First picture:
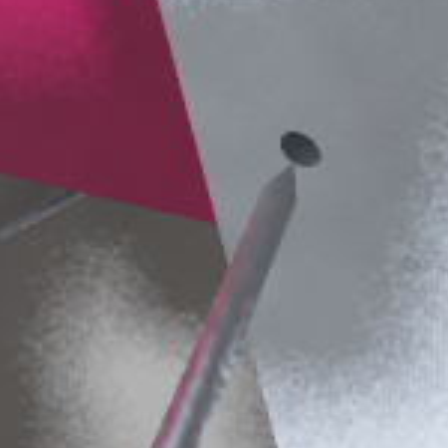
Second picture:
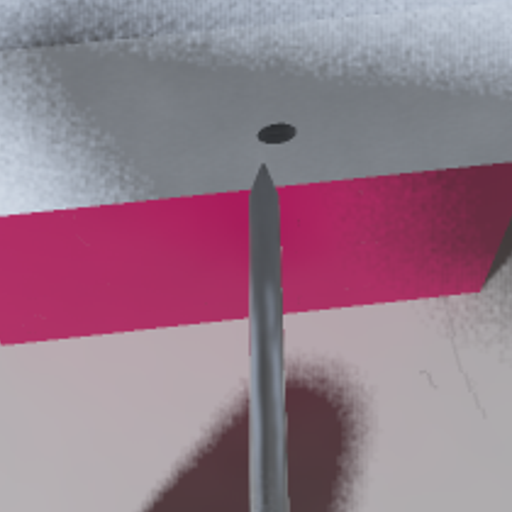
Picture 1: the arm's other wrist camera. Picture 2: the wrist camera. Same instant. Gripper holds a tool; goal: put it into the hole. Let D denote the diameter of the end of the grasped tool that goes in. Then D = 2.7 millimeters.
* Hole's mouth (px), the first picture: [300, 149]
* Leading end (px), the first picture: [291, 166]
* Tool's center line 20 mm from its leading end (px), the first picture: [223, 331]
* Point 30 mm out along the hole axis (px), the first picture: [97, 413]
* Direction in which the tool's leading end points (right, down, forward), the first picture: [0.36, -0.55, 0.76]
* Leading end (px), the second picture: [263, 165]
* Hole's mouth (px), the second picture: [277, 133]
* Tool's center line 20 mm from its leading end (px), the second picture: [266, 347]
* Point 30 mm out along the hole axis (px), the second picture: [322, 450]
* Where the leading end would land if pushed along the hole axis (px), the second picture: [257, 126]
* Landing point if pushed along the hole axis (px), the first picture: [314, 136]

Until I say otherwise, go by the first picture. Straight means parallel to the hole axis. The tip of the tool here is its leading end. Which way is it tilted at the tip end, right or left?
left

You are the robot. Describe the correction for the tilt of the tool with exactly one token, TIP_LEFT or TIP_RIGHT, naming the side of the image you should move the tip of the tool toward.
TIP_RIGHT

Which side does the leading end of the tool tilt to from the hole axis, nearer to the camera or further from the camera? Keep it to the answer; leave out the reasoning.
Further

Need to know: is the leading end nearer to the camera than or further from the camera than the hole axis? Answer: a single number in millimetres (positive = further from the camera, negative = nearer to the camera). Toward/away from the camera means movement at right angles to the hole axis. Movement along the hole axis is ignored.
-2.4

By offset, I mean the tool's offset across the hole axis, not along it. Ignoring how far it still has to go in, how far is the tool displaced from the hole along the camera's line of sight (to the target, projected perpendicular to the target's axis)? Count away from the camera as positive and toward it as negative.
-2.4 mm

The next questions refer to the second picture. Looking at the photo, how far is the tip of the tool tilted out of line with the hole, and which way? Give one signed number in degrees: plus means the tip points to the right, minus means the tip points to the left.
5°

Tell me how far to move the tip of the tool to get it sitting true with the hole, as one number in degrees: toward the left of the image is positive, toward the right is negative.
5°
